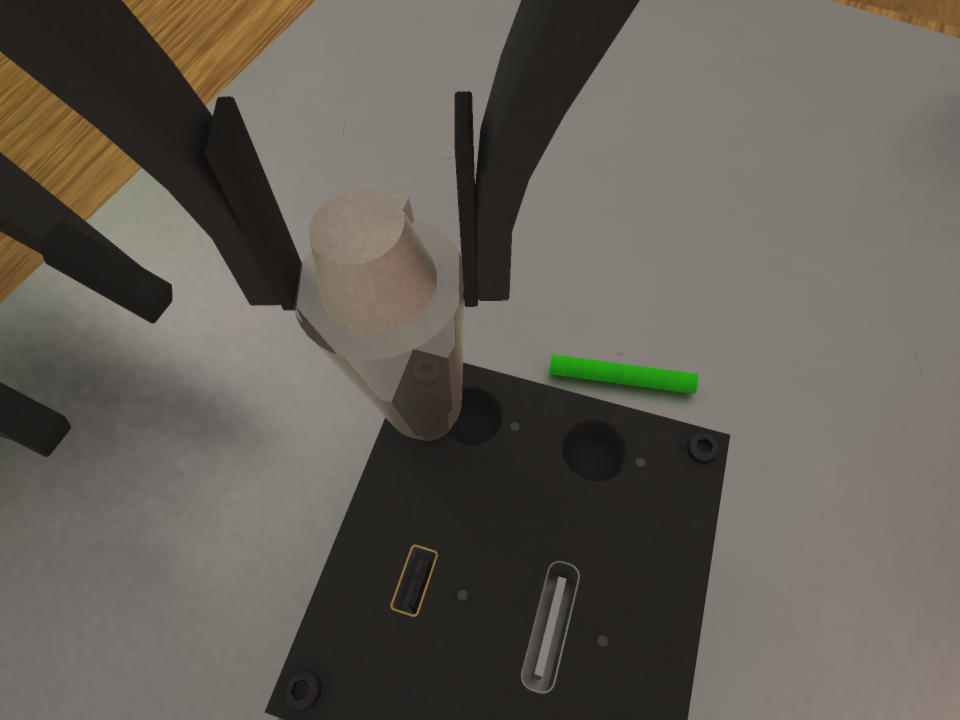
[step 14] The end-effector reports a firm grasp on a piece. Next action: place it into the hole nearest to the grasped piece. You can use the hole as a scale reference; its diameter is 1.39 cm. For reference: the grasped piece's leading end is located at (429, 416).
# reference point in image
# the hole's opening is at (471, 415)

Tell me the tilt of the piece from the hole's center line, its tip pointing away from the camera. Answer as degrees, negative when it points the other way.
-1

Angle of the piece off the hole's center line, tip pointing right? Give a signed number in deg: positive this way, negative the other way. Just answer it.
4

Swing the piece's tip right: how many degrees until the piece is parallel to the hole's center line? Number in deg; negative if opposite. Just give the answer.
-4
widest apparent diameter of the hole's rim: 62 px
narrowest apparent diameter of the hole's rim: 56 px
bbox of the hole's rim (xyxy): [440, 387, 502, 444]
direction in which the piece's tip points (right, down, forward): [0.09, 0.47, 0.88]
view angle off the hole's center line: 24 deg
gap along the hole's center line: 0.6 mm
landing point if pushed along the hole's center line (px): (429, 417)
